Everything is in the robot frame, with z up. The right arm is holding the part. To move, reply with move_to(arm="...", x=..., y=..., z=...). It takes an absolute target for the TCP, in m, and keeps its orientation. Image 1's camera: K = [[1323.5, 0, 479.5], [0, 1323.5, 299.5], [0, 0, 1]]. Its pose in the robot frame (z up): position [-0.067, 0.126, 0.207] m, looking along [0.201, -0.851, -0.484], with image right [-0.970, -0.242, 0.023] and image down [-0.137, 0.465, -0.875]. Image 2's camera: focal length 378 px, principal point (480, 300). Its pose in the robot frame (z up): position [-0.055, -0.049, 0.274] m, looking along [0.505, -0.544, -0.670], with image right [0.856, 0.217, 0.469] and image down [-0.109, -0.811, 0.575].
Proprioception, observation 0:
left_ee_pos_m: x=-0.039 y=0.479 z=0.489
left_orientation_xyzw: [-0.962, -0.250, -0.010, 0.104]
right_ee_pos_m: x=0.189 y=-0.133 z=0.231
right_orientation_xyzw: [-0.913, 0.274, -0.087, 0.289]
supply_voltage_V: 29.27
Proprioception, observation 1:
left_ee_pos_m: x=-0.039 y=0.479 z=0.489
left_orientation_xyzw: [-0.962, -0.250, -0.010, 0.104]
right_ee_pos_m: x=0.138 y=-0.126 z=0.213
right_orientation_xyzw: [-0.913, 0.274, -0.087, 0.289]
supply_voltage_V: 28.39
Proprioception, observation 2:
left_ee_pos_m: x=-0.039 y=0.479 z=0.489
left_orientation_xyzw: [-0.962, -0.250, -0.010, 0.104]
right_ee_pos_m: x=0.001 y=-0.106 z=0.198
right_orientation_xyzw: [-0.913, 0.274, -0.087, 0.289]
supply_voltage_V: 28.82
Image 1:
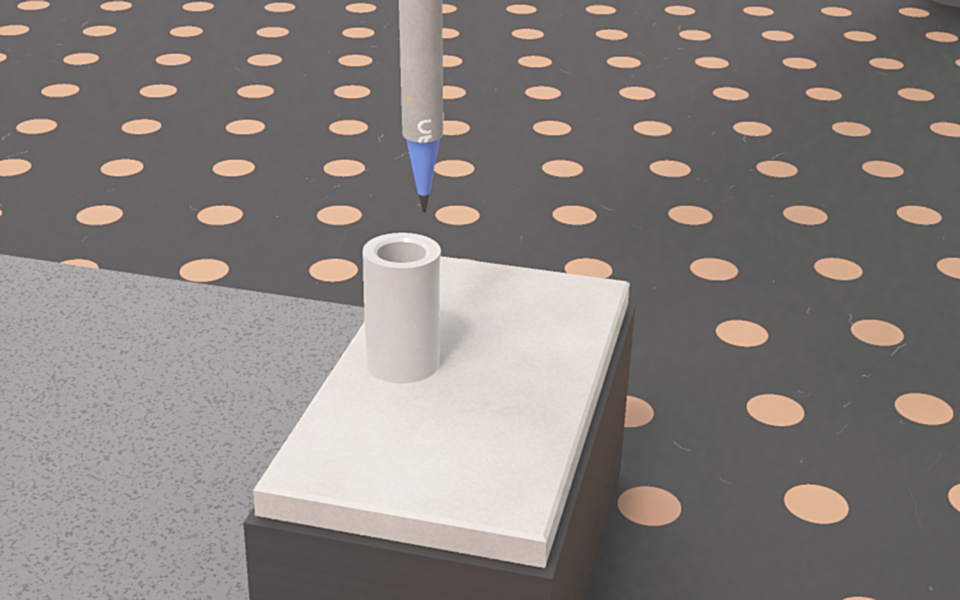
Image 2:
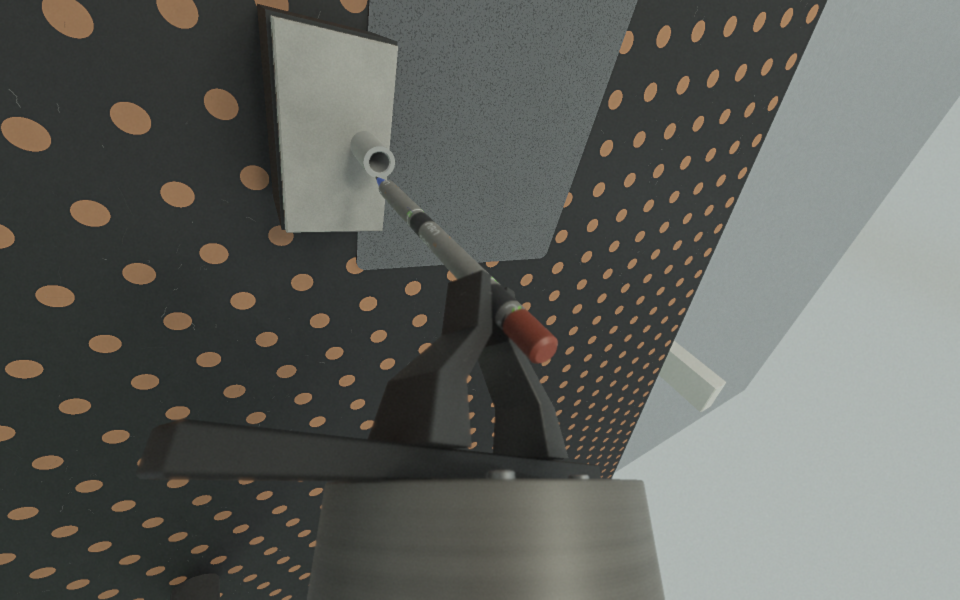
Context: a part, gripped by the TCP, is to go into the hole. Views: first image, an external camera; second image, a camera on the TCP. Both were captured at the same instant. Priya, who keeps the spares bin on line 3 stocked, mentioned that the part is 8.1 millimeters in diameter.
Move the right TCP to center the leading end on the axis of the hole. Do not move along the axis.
move_to(arm="right", x=0.004, y=-0.101, z=0.198)
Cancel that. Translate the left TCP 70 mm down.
move_to(arm="left", x=-0.039, y=0.479, z=0.419)
